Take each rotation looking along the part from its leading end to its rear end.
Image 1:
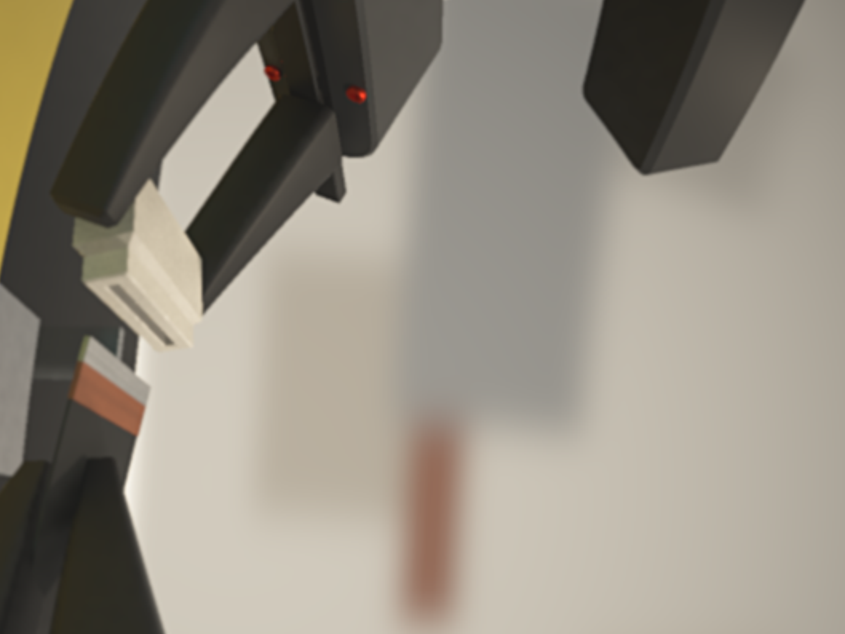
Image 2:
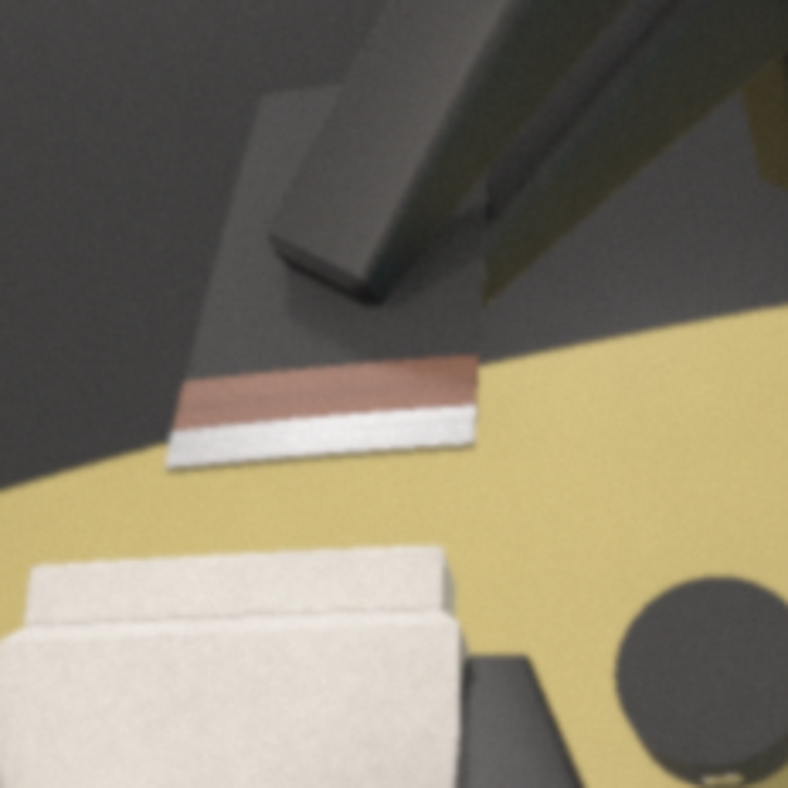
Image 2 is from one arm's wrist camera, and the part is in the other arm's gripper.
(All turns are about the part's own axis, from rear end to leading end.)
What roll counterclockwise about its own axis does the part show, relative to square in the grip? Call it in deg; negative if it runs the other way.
-11.4
